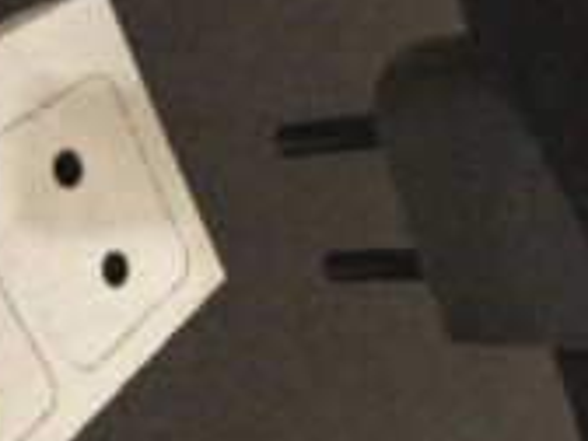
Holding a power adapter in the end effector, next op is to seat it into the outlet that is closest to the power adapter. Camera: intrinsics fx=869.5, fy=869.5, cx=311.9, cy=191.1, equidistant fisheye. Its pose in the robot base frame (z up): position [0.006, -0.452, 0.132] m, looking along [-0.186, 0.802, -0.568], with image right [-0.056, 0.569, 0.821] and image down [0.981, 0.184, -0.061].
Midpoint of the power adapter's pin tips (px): (305, 206)
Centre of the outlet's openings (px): (92, 220)
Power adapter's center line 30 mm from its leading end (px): (521, 191)
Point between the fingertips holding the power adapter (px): (531, 178)
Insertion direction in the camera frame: [-0.82, 0.06, 0.57]

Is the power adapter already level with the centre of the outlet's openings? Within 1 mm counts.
No
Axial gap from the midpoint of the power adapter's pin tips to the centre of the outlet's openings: 42.8 mm
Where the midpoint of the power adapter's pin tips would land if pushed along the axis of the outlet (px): (91, 219)

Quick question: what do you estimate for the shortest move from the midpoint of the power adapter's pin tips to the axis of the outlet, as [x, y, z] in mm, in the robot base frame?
[0.1, 0.1, 0.0]

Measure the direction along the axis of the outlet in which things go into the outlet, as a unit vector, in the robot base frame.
[0.00, 0.00, -1.00]

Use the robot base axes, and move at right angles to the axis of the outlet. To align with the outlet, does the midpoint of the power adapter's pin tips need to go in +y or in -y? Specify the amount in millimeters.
+y, 0.1 mm

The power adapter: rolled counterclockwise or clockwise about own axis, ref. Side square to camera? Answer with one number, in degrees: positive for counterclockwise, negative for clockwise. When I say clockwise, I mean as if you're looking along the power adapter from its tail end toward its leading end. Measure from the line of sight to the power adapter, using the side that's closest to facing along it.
28

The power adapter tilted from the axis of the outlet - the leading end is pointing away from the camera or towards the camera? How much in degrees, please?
0°

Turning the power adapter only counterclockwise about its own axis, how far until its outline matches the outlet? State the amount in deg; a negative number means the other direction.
0

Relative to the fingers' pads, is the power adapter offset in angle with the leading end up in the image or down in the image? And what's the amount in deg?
0°
